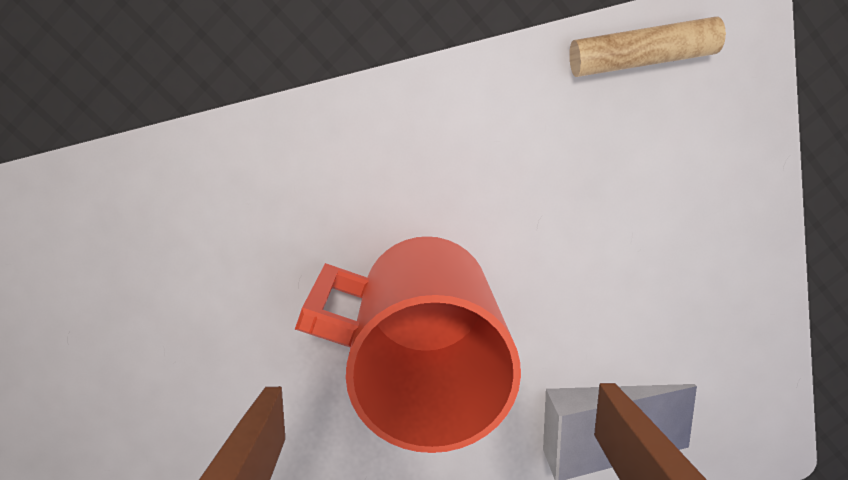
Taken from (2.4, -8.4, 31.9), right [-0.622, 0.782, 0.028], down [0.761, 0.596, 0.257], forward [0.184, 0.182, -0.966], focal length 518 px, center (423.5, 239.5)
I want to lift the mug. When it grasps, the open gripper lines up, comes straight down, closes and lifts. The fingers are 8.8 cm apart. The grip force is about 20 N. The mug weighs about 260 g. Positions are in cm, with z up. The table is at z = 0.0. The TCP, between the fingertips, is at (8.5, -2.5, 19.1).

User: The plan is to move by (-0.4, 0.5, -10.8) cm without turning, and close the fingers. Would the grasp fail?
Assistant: Yes
